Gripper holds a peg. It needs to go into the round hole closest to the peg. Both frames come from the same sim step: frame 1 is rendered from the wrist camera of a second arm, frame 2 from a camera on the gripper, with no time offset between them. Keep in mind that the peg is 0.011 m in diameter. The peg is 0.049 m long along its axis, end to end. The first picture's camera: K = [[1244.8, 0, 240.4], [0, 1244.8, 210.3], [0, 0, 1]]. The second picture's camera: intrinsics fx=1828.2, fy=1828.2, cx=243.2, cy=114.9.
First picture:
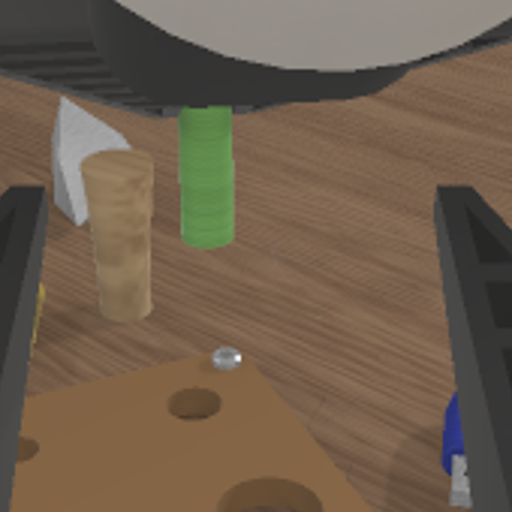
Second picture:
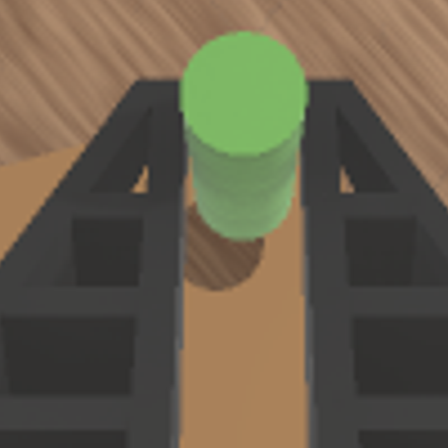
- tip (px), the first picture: [207, 236]
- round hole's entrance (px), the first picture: [194, 403]
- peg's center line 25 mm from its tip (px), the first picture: [205, 127]
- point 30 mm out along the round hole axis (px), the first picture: [190, 289]
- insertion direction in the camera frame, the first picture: [0.01, 0.89, 0.45]
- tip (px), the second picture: [243, 191]
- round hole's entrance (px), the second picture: [216, 243]
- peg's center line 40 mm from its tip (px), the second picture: [243, 114]
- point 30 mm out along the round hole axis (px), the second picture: [210, 208]
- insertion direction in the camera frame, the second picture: [0.01, 0.21, 0.98]
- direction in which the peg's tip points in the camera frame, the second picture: [0.00, 0.22, 0.98]
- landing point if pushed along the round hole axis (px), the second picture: [246, 245]
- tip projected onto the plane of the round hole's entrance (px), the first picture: [212, 402]

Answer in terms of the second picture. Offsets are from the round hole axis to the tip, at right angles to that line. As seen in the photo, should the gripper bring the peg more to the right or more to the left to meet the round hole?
It should bring it more to the left.

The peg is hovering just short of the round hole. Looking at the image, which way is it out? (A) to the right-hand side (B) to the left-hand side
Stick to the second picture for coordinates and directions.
A
